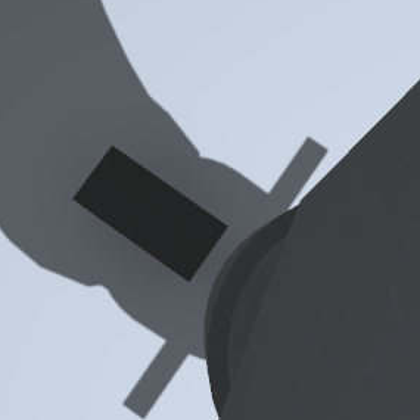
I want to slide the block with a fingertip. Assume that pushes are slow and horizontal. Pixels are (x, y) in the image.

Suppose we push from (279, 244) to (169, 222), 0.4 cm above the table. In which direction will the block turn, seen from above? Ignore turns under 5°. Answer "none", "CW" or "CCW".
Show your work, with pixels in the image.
In the image, it goes mostly left.
The center of mass is at (153, 216).
The push's line passes through the center of mass.
Pushing left, through the center of mass, slides it with almost no turn.
Answer: none
